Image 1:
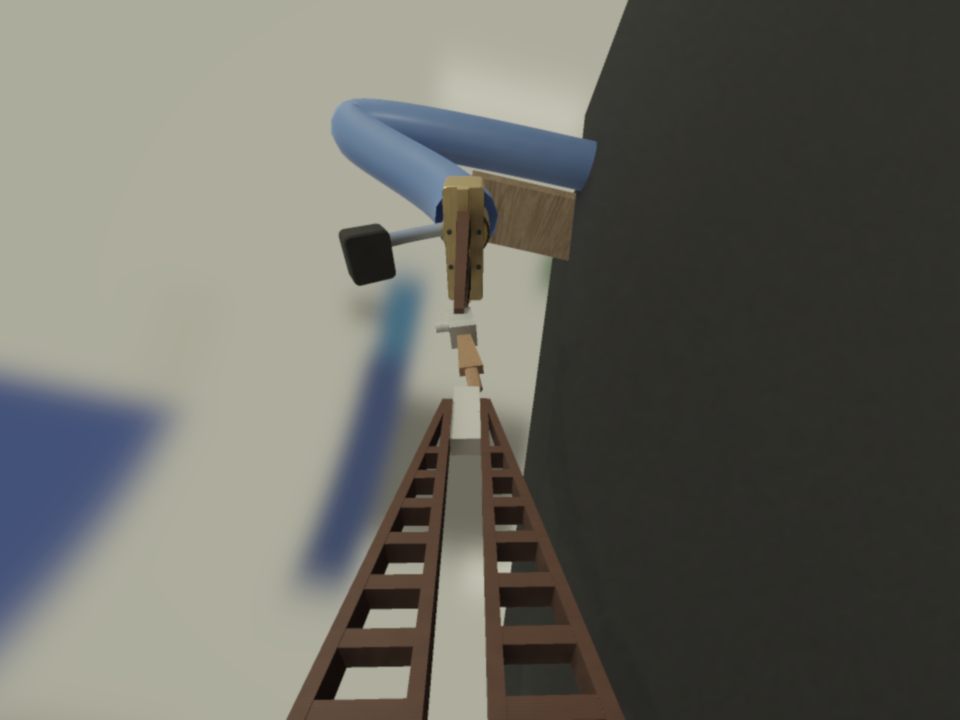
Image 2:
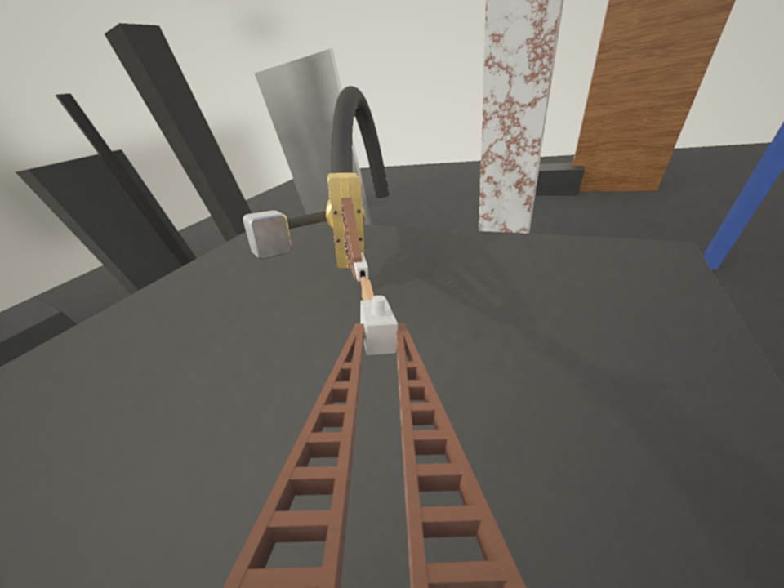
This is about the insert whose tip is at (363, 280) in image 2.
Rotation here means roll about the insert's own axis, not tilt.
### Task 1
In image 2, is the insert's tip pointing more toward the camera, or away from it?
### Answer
away
